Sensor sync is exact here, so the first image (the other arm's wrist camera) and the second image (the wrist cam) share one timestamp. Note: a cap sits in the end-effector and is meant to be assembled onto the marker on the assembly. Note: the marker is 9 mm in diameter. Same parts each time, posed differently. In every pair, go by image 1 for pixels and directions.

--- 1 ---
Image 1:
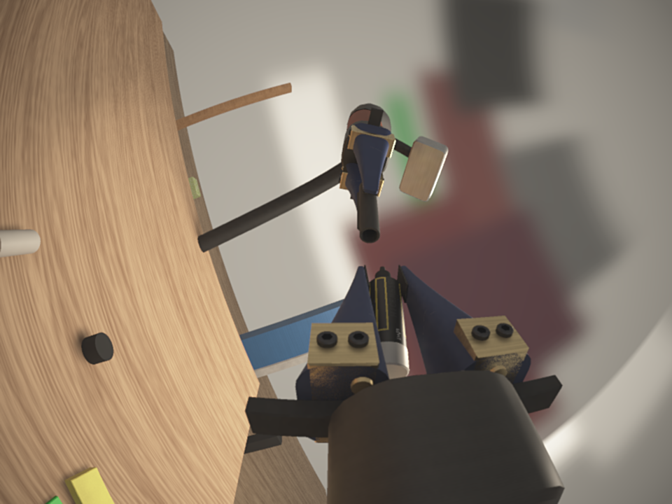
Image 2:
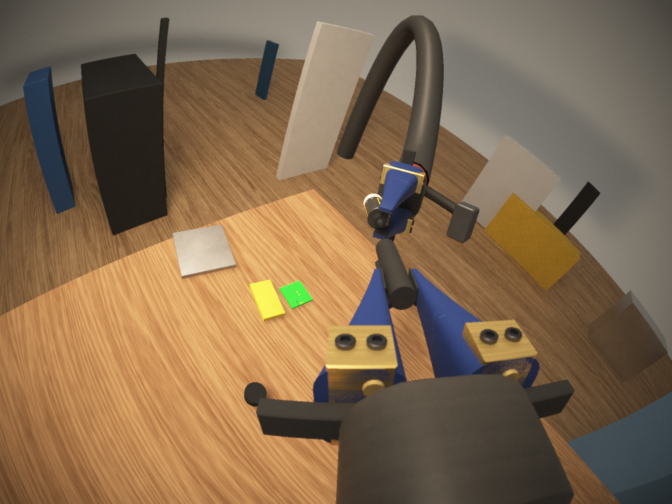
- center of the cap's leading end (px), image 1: (369, 235)
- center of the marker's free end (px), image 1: (382, 268)

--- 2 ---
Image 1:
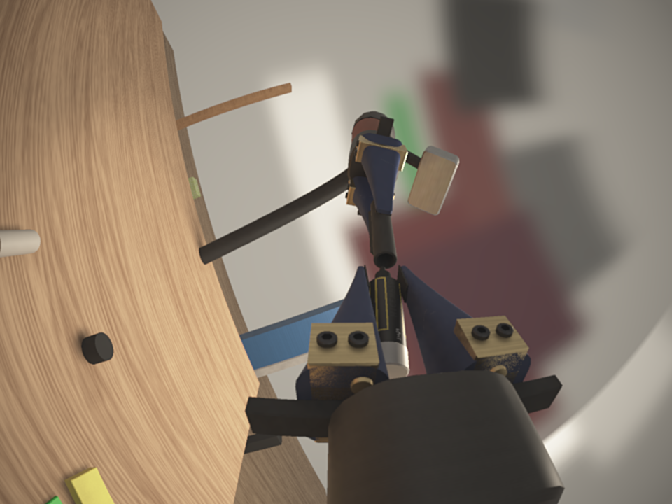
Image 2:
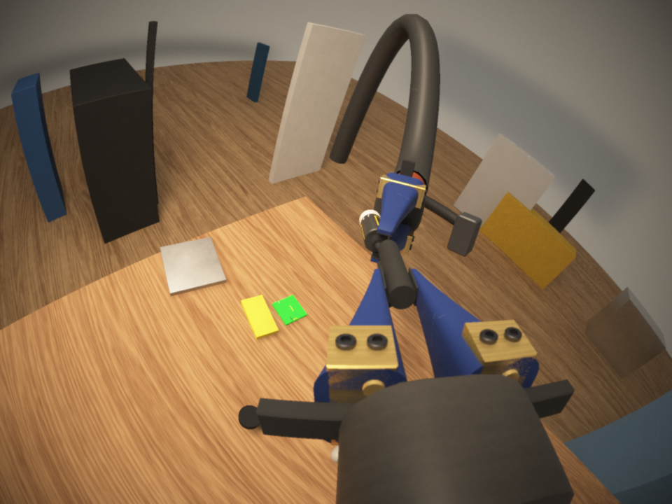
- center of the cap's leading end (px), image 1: (385, 260)
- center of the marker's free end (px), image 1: (382, 268)

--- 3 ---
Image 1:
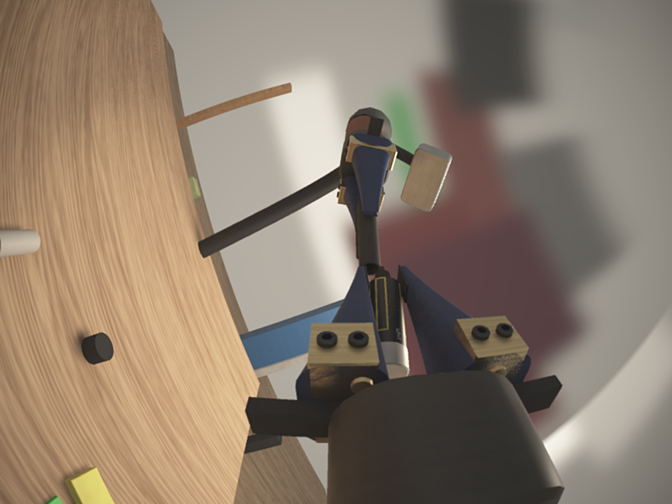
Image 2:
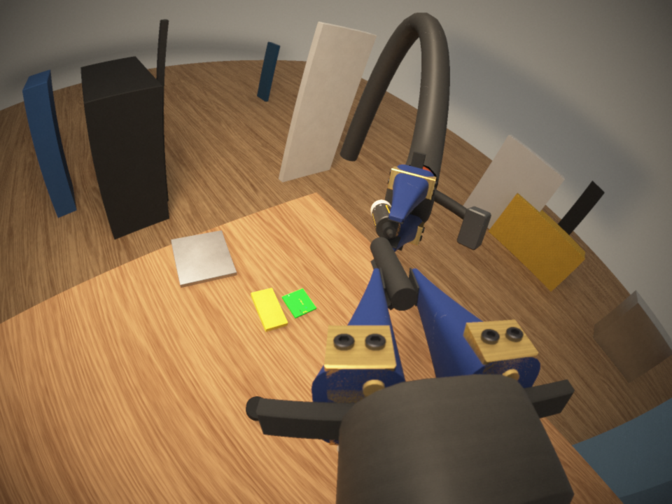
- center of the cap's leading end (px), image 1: (369, 268)
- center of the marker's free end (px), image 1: (382, 268)

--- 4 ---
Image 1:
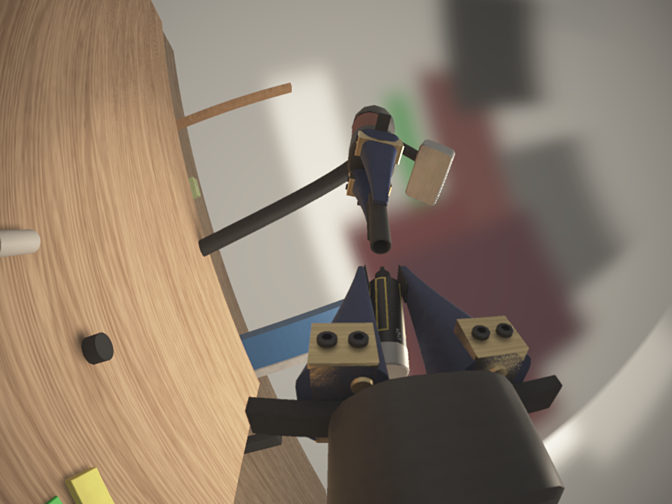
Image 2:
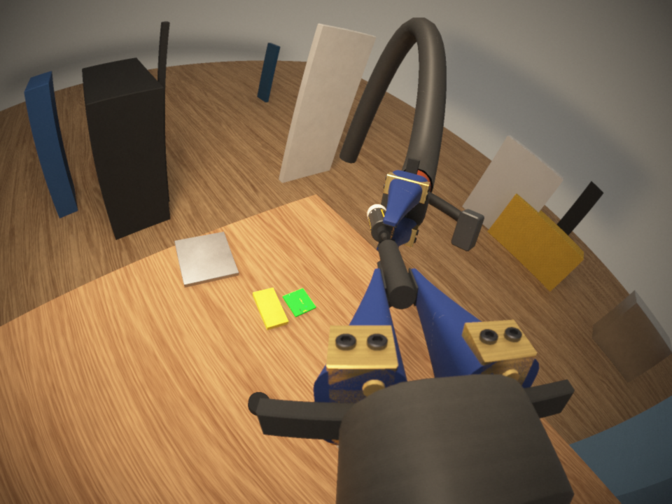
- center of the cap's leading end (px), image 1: (380, 246)
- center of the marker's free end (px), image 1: (382, 268)

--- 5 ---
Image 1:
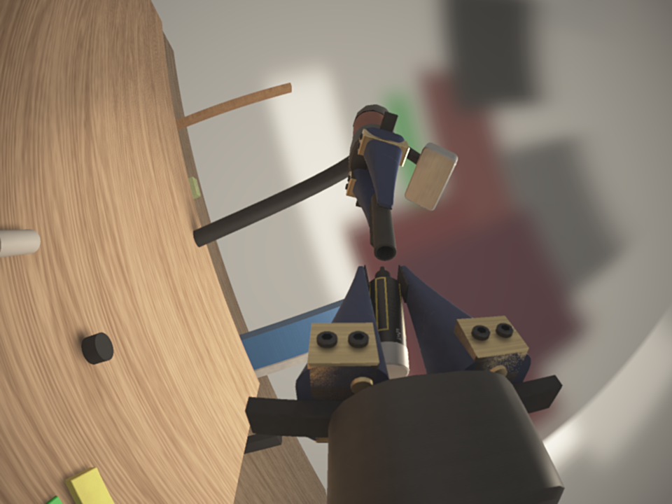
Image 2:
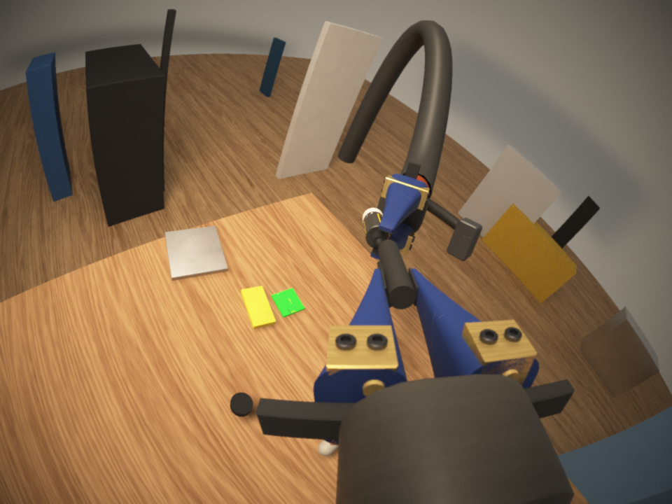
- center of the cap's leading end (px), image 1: (385, 252)
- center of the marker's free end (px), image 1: (382, 268)

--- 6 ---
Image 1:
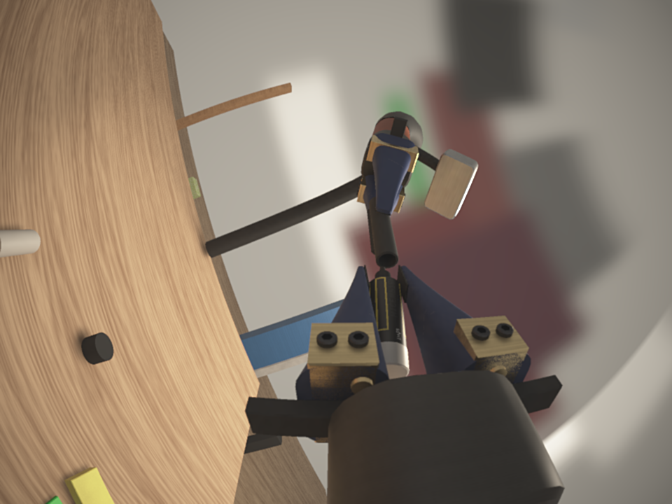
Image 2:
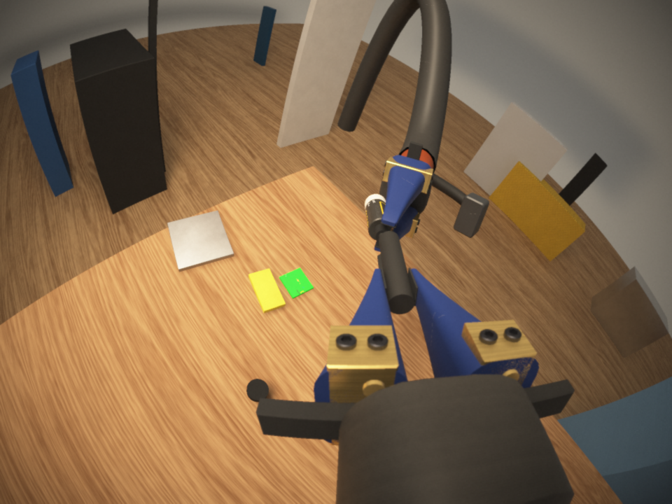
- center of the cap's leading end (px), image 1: (387, 260)
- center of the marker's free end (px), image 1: (382, 268)
